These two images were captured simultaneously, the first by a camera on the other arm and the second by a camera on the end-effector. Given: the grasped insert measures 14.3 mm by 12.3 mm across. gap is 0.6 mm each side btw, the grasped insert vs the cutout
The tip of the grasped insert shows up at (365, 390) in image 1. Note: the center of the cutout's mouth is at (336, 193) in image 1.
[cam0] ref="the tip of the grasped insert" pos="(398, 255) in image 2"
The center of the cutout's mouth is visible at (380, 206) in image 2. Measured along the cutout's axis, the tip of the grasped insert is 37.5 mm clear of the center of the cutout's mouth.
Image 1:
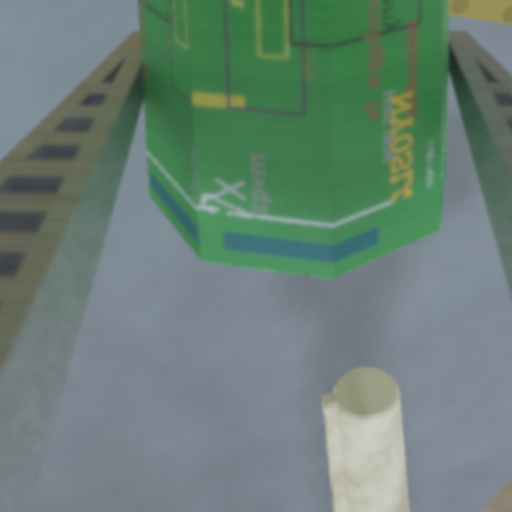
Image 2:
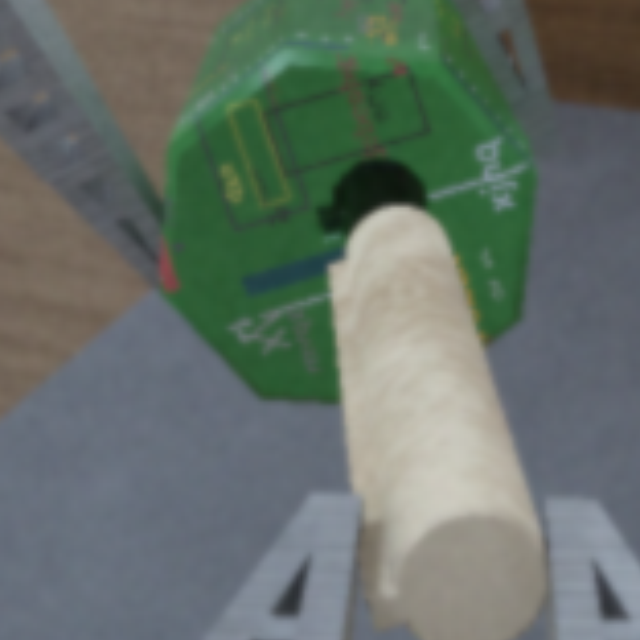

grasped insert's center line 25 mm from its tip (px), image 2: (413, 325)
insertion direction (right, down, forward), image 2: [-0.06, -0.27, 0.96]
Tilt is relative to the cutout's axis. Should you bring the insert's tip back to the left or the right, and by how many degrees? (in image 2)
The right, 4°
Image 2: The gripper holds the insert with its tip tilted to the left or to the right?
The tip is tilted to the left.
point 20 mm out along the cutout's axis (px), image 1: (337, 291)
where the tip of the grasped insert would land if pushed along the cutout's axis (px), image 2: (397, 165)
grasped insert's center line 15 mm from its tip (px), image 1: (372, 459)
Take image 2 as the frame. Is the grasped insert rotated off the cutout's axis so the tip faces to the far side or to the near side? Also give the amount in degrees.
2° to the far side
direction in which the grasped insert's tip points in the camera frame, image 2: [-0.13, -0.23, 0.96]
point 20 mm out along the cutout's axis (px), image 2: (379, 253)
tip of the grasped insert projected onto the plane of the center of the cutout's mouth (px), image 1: (364, 205)
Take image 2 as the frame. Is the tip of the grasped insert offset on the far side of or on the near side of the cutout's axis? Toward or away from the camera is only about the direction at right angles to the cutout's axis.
near side
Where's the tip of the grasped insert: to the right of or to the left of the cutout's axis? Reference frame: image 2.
right
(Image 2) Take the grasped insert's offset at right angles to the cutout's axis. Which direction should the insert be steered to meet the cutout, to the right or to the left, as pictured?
It should be steered to the left.
